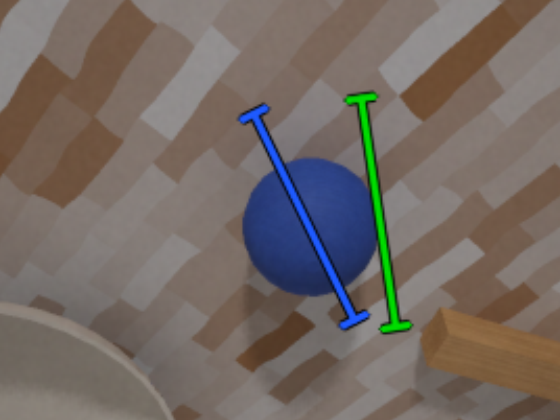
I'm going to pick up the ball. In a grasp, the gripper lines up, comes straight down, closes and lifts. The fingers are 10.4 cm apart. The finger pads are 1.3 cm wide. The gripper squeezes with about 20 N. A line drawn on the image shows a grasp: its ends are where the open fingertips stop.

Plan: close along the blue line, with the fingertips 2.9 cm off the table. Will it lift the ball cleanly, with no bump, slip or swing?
Yes.
